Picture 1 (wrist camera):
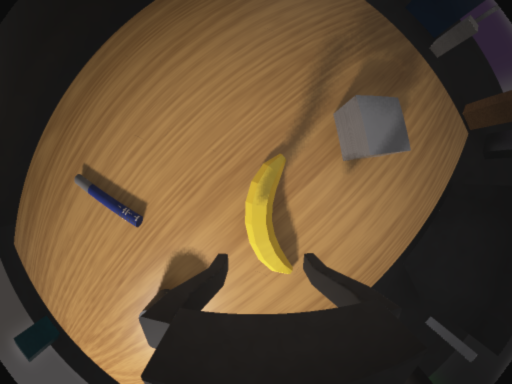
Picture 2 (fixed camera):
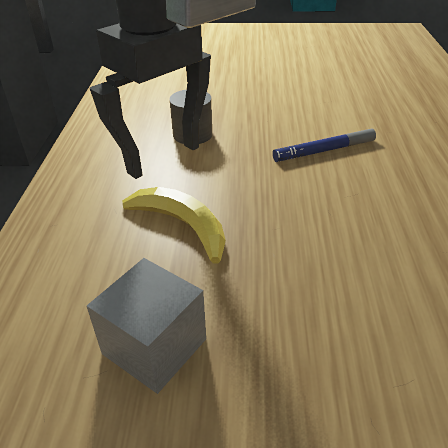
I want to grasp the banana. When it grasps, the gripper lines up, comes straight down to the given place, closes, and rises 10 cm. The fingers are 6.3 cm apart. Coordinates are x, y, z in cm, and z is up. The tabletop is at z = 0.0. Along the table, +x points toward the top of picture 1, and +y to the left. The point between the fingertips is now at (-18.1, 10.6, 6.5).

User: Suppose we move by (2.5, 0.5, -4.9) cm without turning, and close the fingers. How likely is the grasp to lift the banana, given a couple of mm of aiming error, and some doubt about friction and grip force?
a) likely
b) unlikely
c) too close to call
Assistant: c

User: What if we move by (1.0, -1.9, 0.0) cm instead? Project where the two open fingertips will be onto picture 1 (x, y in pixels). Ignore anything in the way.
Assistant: (250, 251) and (324, 249)

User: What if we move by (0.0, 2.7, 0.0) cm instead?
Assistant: (197, 260) and (271, 263)

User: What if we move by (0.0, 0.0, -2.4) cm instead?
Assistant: (231, 251) and (297, 251)

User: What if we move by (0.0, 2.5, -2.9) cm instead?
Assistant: (207, 249) and (271, 250)
